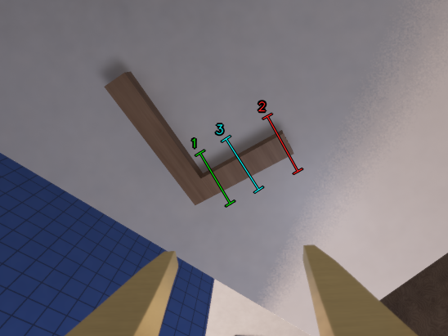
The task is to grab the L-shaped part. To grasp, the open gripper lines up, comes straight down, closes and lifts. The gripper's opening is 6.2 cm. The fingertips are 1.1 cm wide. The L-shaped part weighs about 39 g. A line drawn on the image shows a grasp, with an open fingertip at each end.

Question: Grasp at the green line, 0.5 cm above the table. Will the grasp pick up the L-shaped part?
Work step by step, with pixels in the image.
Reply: Open fingertips: (200, 153) and (230, 203)
Way in: clear.
The fingers overlap it by 0.9 cm from their tips.
Width at the pads: 2.2 cm
Once gripped, the pads press on it head-on.
Weight: about 39 g
Center of mass: (199, 152), 3.3 cm horizontally from the middle of where it's gripped
The pads can hold that.
Answer: Yes.
